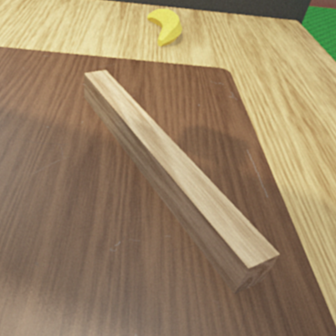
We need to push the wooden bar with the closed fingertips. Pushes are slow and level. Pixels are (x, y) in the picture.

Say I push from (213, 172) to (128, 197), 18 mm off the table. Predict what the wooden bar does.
It slides, and turns clockwise by about 30° (seen from above).
